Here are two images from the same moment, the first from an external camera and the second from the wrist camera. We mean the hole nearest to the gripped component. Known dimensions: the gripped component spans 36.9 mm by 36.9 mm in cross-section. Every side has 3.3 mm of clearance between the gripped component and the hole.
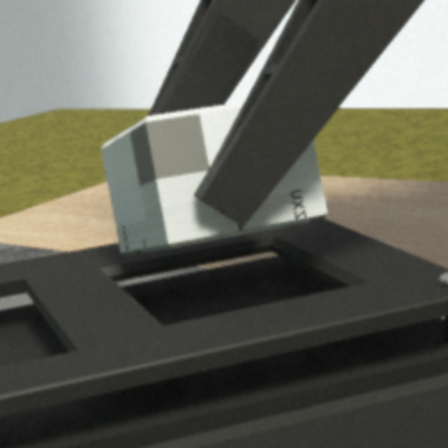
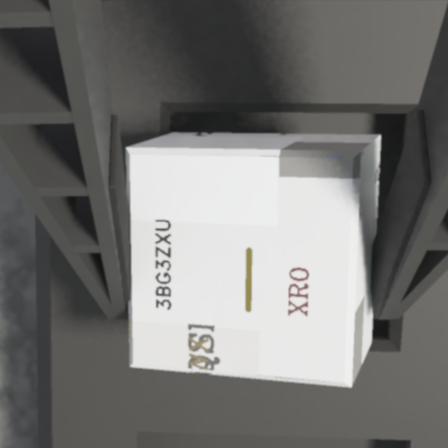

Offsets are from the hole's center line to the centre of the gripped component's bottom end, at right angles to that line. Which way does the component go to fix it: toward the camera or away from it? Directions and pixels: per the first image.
Toward the camera, 2.6 mm.

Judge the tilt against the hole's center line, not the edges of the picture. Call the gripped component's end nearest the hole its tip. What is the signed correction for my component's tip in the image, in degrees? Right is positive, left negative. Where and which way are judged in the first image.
-6°

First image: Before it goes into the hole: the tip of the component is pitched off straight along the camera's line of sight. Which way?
Toward the lens

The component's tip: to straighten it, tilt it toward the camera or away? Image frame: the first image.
Away, by 15°.
